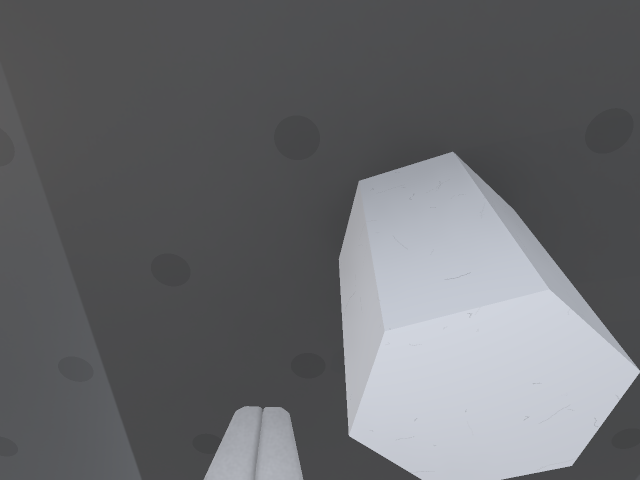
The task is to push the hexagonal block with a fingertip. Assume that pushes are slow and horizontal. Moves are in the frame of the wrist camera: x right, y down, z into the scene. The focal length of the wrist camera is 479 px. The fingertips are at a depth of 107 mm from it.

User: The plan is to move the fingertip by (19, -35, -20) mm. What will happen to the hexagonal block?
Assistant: It slides, and turns clockwise by about 20° (seen from above).
